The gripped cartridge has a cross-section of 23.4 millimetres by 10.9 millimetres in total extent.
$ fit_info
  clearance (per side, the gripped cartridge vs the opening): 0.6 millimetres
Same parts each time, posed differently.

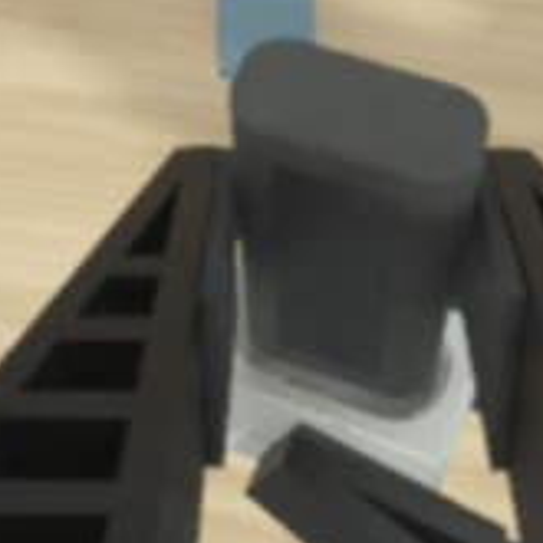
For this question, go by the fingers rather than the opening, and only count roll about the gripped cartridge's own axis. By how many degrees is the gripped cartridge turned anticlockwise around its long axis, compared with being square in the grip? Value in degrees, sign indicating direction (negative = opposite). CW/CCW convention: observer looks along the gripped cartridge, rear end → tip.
-19.7

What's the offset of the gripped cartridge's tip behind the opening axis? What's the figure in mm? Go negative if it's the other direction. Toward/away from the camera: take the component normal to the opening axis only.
-0.1

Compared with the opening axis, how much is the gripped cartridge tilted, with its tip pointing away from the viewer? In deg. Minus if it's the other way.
0.0
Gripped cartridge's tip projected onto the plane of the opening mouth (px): (341, 346)
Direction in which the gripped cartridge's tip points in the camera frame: [0.00, 0.50, 0.87]
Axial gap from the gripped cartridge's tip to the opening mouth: 1.8 mm

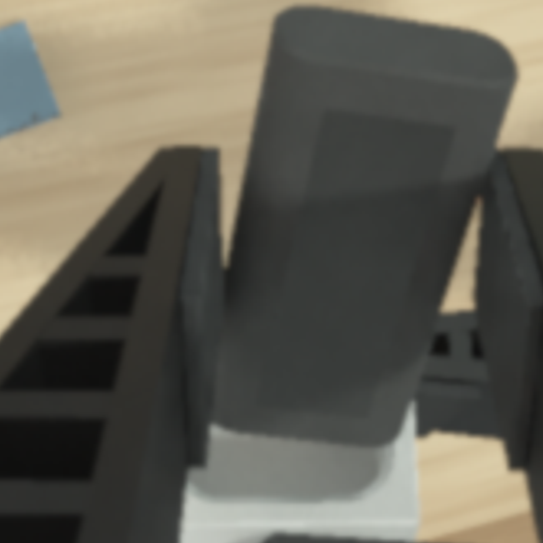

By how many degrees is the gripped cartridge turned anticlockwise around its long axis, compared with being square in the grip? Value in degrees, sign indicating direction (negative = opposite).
2.5

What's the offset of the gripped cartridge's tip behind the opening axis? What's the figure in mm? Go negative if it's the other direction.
0.9

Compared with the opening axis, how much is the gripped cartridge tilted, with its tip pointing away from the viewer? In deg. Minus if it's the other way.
-26.0
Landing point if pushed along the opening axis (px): (300, 437)
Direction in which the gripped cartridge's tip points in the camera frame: [-0.18, 0.79, 0.59]
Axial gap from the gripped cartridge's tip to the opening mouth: 9.8 mm

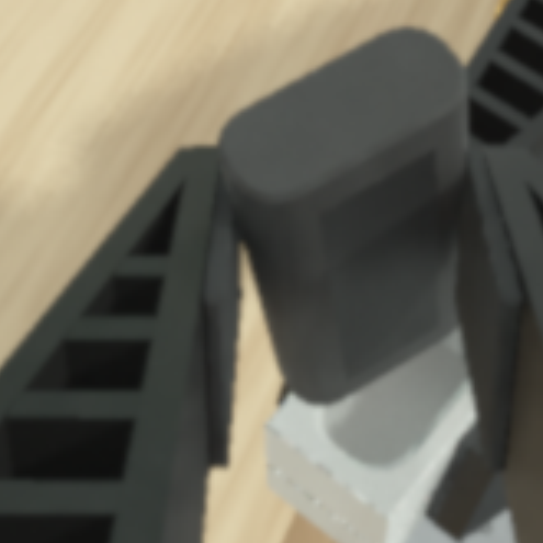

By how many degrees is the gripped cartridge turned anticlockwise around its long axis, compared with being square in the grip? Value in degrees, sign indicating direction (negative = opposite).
31.2

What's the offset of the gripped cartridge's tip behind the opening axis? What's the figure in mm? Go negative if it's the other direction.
0.1

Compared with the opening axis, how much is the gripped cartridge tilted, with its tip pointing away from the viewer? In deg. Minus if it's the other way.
1.9
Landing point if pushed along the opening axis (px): (366, 371)
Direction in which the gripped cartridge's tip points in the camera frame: [0.10, 0.48, 0.87]
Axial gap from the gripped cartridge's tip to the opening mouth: 10.2 mm
